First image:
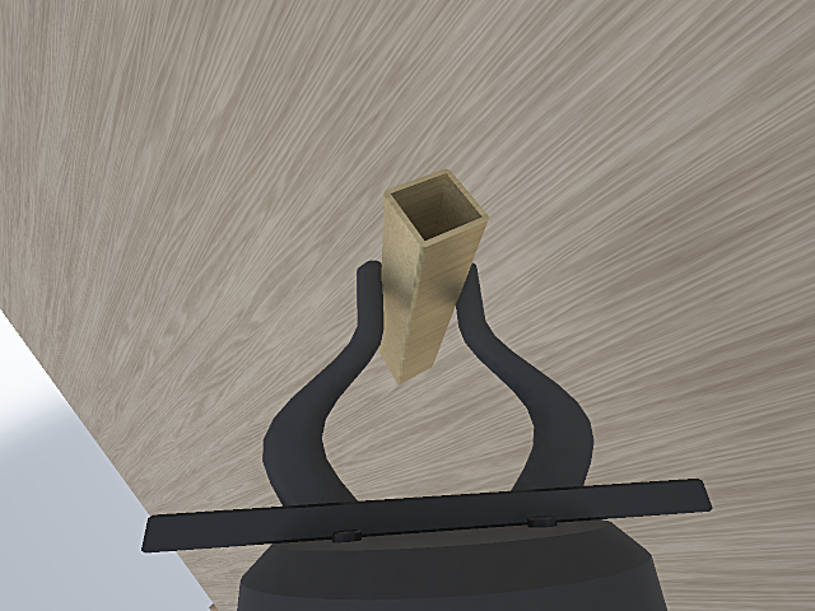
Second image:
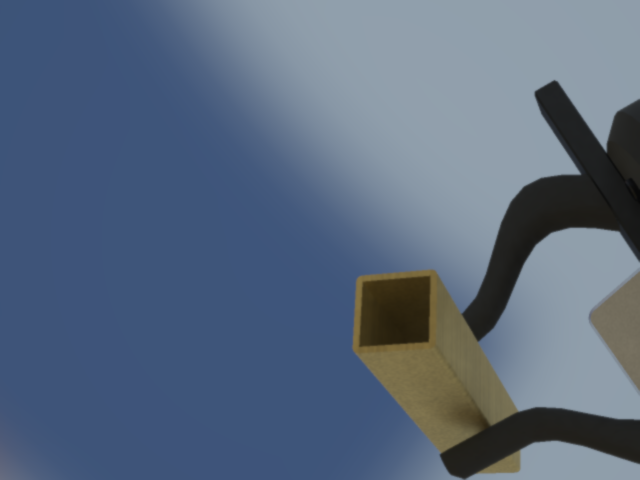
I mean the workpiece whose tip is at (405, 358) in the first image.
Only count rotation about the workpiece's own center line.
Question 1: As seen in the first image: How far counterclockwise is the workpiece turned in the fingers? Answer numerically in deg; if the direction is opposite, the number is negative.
26
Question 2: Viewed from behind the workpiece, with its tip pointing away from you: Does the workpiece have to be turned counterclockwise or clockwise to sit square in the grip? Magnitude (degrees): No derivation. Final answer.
26° clockwise
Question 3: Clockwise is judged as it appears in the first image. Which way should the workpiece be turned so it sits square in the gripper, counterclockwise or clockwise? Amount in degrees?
26° clockwise
